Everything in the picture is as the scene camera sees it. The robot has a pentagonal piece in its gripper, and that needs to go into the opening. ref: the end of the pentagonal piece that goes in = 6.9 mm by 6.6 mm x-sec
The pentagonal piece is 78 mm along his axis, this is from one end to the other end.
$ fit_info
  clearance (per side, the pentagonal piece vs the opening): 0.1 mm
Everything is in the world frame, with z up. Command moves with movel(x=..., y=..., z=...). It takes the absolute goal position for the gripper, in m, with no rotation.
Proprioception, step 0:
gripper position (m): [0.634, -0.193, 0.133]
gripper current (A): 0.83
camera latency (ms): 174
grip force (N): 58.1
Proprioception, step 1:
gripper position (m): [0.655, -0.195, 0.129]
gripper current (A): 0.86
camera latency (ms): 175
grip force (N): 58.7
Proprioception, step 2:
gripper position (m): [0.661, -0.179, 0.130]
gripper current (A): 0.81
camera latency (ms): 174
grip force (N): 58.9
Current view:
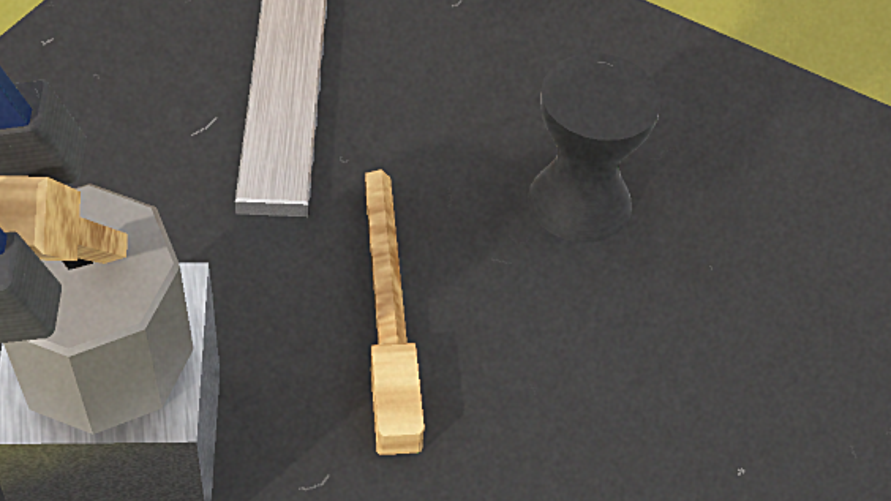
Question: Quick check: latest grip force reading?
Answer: 58.9 N
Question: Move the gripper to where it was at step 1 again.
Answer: movel(x=0.655, y=-0.195, z=0.129)
